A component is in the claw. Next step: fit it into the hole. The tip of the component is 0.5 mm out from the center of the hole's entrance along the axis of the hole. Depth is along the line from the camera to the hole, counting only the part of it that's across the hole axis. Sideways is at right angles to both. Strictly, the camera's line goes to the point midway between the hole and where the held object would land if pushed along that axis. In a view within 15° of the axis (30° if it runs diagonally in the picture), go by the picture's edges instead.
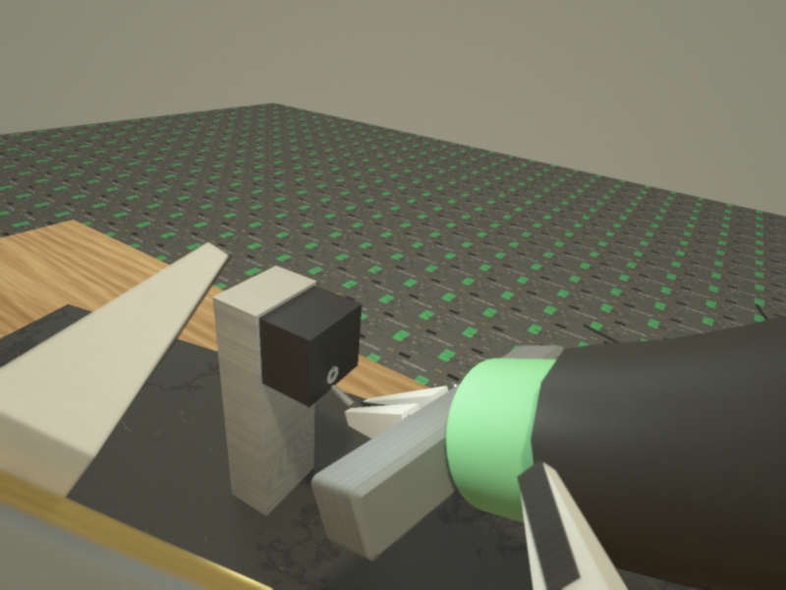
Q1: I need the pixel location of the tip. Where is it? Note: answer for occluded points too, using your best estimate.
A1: [332, 387]
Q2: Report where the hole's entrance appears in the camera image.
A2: [332, 375]
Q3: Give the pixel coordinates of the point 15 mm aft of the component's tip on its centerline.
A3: [349, 403]
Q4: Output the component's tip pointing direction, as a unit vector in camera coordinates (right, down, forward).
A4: [-0.69, -0.49, 0.54]
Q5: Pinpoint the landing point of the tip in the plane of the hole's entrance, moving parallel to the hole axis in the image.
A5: [332, 386]
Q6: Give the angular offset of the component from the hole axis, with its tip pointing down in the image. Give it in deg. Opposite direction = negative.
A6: -15
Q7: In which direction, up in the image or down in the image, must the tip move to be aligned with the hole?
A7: up
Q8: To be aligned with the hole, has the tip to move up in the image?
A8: yes
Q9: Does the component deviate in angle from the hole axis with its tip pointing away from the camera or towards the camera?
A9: away
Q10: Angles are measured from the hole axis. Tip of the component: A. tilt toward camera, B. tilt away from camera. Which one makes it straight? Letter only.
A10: A
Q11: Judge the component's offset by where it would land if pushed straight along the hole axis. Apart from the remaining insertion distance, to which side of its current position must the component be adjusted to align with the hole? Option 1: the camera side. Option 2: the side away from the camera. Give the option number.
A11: 1
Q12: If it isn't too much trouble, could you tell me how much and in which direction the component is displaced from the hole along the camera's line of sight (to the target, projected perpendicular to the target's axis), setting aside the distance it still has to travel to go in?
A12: 6 mm away from the camera
